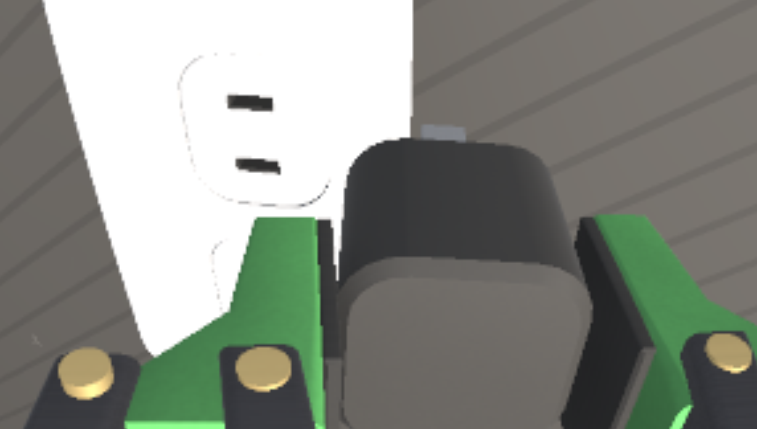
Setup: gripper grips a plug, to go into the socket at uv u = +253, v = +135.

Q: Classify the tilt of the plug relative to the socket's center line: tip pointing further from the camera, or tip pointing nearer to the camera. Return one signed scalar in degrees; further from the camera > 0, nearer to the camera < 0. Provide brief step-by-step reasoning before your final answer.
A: Tip at (438, 165)
30 mm back along its center line: (450, 287)
If it were straight, that would be at (413, 311)
The difference has a component of 30.9 px nearer to the camera
At about 5.58 px/mm, that's 30.9 / 5.58 = 5.5 mm
Its tail end leans asin(5.5 / 30) = 11° that way, so its tip points further from the camera
Answer: 11

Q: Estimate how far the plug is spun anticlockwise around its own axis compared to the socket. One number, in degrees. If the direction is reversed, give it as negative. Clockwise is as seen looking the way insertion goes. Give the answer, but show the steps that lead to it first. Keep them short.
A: Across its tip, its midline runs from (417, 164) to (458, 167)
Matched to the socket, that would run from (417, 165) to (458, 166)
So it's rolled about 2° clockwise
Answer: -2

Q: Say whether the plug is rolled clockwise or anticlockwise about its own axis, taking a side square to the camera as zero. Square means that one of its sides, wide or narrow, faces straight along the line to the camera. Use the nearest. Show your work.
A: Across its tip, its midline runs from (417, 164) to (458, 167)
Square to the camera, that would run from (417, 168) to (458, 163)
So it's rolled about 11° clockwise
Answer: Clockwise

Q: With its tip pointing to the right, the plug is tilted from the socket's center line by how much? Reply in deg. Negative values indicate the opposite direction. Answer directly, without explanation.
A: -6

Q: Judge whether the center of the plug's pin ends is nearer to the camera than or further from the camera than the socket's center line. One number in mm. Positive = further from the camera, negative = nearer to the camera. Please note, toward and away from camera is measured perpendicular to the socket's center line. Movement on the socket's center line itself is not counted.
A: -8.4
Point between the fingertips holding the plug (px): (448, 297)
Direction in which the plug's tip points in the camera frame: [0.08, -0.60, 0.79]
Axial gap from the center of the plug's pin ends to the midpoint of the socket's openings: 4.0 mm
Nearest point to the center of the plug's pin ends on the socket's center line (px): (247, 149)
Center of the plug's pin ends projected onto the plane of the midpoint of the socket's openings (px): (440, 150)
